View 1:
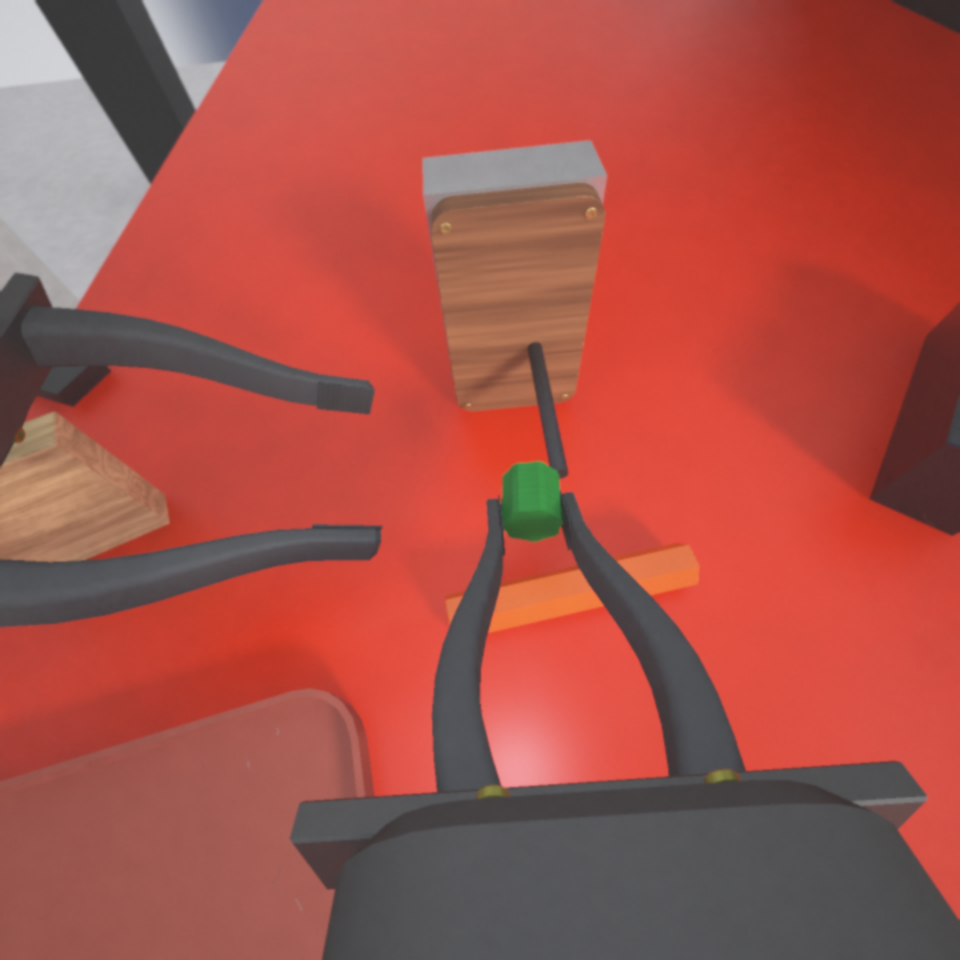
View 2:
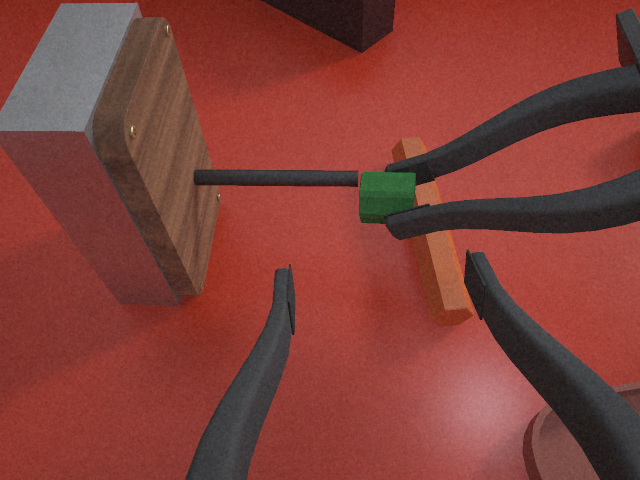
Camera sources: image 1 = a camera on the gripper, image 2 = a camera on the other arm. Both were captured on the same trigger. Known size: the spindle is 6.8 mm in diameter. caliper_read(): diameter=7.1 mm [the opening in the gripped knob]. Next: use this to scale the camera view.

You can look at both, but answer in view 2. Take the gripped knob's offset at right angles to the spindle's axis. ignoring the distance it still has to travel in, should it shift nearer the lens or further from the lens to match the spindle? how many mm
further from the lens, 8.8 mm
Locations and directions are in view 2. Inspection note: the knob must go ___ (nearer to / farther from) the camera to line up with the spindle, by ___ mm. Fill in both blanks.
Farther from, 8.8 mm
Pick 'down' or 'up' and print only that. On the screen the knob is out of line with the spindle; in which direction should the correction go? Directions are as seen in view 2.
up
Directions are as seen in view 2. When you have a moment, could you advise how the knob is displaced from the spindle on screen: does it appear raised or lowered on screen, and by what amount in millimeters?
Lowered, 7.4 mm
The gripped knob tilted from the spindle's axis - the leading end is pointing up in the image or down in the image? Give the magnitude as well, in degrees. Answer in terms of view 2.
up, 1.2 deg
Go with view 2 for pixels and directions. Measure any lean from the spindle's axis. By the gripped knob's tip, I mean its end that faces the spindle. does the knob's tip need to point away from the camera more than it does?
no
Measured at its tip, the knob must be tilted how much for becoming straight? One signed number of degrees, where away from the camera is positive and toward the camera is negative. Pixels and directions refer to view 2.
-8.2°
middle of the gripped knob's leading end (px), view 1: (530, 478)
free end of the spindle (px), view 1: (559, 474)
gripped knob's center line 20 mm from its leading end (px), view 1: (532, 524)
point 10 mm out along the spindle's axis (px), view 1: (564, 497)
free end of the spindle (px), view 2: (358, 178)
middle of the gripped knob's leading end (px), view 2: (362, 196)
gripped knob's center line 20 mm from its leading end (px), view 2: (412, 198)
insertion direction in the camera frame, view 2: [-1.00, -0.01, 0.05]
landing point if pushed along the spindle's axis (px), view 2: (358, 196)
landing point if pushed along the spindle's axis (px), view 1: (529, 474)
